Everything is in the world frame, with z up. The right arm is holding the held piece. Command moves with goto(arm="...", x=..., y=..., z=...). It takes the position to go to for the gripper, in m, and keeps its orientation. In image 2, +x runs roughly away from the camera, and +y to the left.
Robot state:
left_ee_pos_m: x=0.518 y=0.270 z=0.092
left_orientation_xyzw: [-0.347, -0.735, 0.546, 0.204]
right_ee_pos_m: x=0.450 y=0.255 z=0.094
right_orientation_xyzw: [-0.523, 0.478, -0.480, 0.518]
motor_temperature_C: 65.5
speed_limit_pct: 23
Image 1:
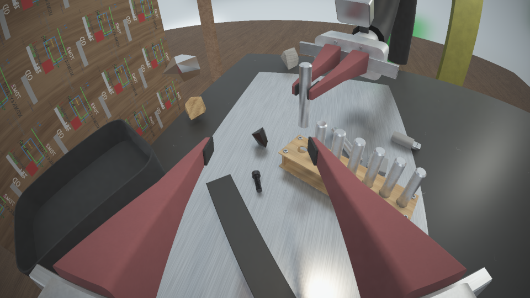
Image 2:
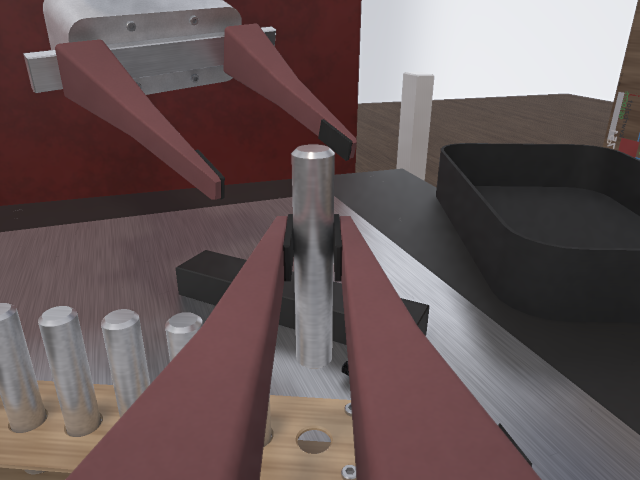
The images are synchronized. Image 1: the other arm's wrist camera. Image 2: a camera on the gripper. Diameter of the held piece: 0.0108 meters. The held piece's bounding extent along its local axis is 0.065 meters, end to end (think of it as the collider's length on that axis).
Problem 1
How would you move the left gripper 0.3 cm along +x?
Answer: goto(arm="left", x=0.521, y=0.270, z=0.092)
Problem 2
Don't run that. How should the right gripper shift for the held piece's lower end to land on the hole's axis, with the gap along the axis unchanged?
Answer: goto(arm="right", x=0.450, y=0.255, z=0.094)
